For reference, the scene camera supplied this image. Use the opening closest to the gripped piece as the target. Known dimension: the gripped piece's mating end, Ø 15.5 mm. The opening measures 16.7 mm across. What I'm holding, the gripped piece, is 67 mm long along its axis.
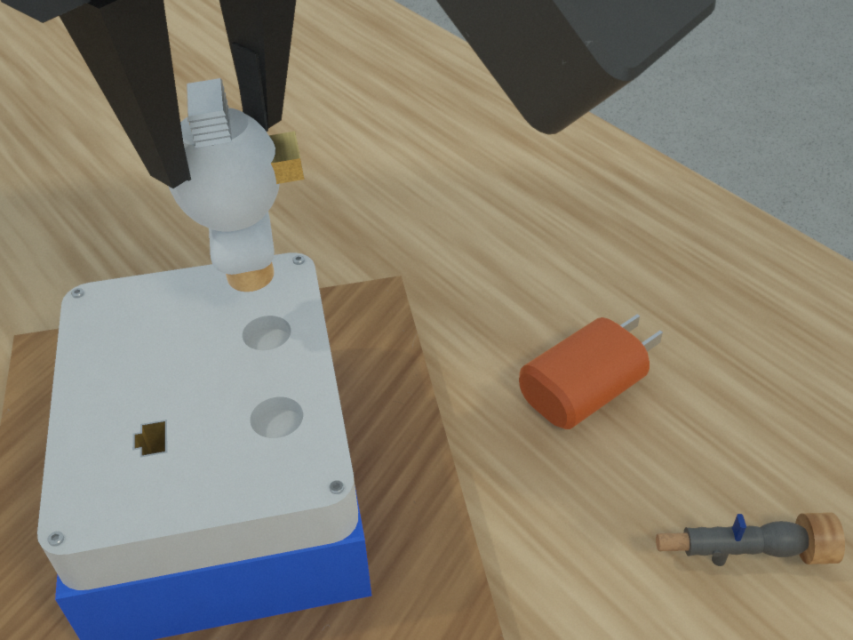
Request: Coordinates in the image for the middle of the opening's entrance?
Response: (266, 332)
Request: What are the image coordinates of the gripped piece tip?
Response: (251, 277)
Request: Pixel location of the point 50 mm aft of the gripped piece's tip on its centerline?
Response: (217, 147)
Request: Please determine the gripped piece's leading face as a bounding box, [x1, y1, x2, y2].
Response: [229, 262, 273, 291]
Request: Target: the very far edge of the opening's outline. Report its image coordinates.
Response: (263, 316)
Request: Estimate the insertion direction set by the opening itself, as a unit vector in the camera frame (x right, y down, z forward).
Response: [0.02, 0.71, 0.71]
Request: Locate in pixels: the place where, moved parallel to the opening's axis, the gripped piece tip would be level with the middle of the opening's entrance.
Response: (261, 324)
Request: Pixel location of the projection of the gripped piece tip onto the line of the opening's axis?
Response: (257, 285)
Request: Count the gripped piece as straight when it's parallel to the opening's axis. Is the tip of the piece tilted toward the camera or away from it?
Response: toward
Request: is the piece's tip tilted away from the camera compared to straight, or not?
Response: no
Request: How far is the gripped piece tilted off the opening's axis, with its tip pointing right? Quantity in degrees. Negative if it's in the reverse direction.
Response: 2.1
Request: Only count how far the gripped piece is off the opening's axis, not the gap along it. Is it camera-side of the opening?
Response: No.
